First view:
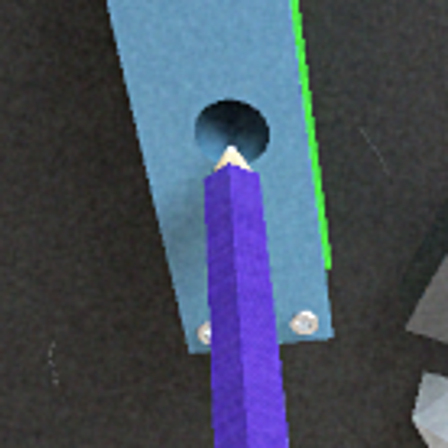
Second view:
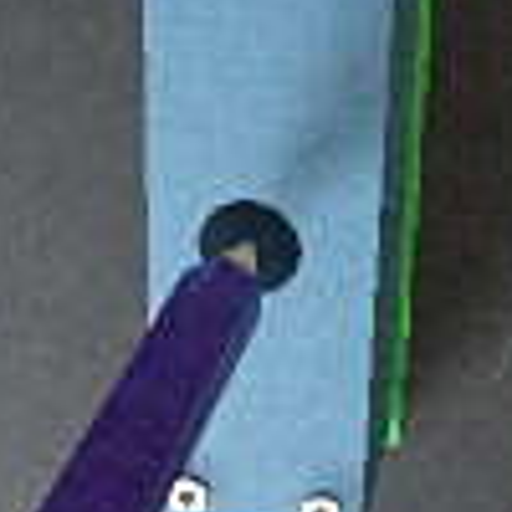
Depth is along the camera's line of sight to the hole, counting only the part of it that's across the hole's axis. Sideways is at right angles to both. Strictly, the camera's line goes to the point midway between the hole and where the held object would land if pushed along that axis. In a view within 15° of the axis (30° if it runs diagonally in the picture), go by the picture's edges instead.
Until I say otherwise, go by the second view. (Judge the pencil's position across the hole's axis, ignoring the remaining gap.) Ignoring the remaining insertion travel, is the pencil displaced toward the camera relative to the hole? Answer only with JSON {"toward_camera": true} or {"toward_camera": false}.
{"toward_camera": true}
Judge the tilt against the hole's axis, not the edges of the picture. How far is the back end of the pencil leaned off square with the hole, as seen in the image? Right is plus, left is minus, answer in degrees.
-2°
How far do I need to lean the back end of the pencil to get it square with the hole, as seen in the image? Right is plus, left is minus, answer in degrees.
2°
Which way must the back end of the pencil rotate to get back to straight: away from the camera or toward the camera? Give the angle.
Away from the camera, 2°
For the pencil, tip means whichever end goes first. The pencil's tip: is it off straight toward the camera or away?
Away, by 2°.
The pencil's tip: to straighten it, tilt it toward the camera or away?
Toward, by 2°.
